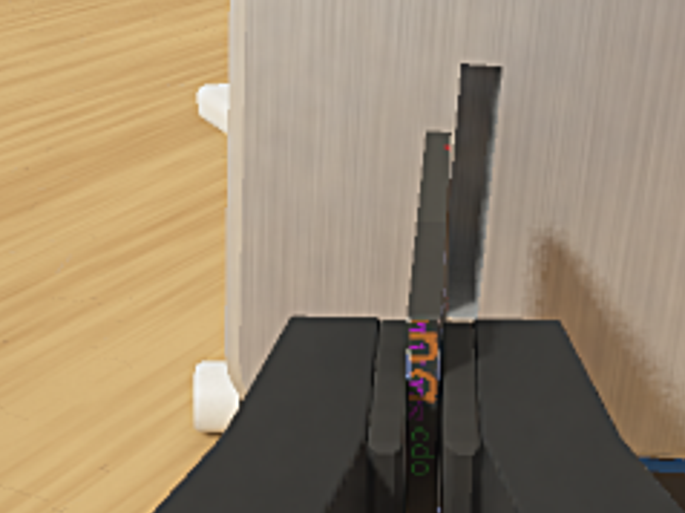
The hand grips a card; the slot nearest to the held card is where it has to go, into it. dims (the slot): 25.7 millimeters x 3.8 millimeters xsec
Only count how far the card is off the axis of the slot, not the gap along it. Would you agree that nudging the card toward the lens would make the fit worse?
No

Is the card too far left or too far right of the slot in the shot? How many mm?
Left, 3.1 mm

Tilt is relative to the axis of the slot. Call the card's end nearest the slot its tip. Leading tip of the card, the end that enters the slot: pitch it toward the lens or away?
Away

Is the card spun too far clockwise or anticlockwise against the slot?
anticlockwise

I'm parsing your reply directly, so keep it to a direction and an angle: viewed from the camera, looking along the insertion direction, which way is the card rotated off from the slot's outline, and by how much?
counterclockwise 3°

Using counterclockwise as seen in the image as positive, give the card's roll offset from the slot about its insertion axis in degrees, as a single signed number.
3
